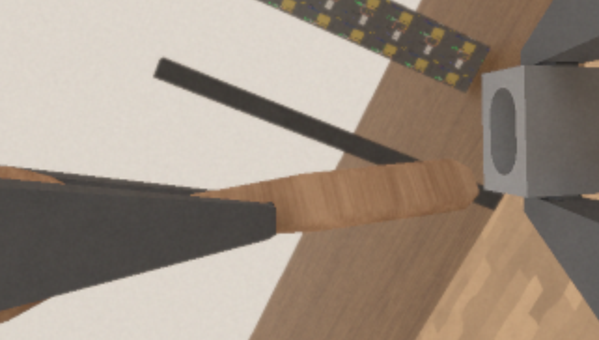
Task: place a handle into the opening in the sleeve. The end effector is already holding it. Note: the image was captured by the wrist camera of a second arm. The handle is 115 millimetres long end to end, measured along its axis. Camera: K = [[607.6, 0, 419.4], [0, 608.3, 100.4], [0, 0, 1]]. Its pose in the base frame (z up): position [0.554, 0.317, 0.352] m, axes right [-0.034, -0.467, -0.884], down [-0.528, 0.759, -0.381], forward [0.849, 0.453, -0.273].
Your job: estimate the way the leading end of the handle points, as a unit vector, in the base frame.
[0.39, -0.24, -0.89]
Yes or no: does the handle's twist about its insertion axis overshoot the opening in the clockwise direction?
No
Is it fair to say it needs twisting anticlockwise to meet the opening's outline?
No
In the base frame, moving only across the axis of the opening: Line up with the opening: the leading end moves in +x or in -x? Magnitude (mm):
+x, 6 mm
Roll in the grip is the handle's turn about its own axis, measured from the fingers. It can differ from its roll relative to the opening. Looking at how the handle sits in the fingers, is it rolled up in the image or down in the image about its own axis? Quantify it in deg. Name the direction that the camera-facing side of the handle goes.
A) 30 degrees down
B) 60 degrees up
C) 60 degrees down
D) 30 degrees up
D
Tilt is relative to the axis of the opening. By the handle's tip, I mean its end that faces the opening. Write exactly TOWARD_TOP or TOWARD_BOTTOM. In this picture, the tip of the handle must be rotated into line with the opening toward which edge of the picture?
TOWARD_BOTTOM
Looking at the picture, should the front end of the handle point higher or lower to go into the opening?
lower
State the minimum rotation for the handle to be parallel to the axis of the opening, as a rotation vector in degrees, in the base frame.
[-2, 8, -3]
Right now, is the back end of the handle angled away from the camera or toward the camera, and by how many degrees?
Toward the camera, 8 degrees
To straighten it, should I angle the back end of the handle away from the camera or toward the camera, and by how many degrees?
Away from the camera, 8 degrees
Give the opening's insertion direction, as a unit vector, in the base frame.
[0.25, -0.28, -0.93]
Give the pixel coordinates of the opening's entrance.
(502, 131)
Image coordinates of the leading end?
(471, 181)
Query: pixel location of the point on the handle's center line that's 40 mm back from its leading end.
(293, 203)
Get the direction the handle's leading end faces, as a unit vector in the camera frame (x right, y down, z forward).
[0.89, -0.04, 0.46]
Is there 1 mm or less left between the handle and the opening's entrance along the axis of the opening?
No
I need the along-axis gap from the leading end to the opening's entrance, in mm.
8 mm
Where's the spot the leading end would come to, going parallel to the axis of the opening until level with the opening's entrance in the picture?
(503, 180)
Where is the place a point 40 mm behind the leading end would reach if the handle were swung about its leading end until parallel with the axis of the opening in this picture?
(287, 189)
